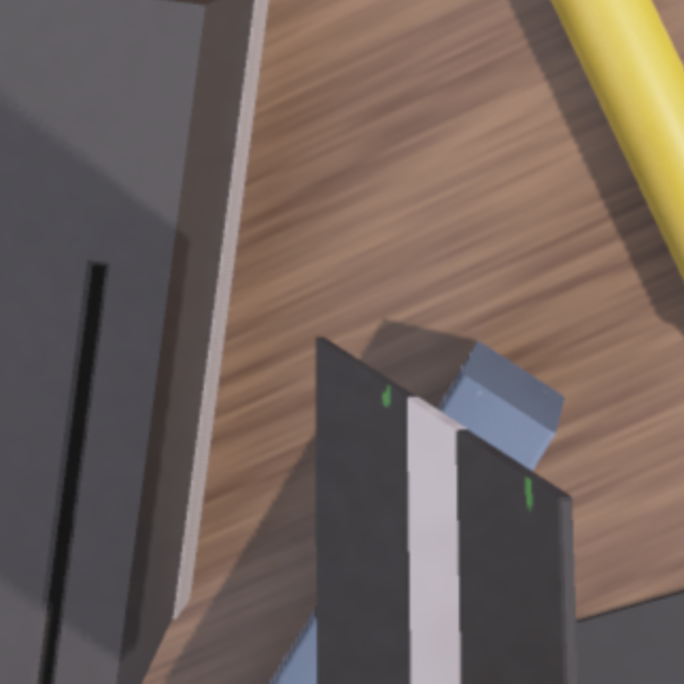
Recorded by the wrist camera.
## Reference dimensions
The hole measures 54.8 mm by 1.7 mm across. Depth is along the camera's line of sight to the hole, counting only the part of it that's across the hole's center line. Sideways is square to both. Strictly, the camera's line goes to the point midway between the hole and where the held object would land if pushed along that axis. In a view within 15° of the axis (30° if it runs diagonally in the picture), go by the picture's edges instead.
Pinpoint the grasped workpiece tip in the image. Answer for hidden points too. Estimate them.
(319, 592)

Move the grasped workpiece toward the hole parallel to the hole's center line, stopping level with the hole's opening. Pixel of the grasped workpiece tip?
(342, 510)

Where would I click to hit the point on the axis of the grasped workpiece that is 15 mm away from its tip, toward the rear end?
(345, 633)

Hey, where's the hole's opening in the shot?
(69, 485)

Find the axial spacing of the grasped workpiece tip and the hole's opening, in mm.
21 mm

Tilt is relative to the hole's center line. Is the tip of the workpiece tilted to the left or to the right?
The tip is tilted to the left.

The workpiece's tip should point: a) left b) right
b

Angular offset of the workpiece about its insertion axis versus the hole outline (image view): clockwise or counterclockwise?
counterclockwise

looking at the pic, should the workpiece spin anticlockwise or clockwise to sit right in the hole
clockwise

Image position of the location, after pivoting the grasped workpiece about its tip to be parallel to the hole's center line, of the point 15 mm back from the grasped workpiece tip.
(299, 665)

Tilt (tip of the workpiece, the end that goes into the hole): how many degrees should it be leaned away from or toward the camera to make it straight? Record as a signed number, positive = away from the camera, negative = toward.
-18°
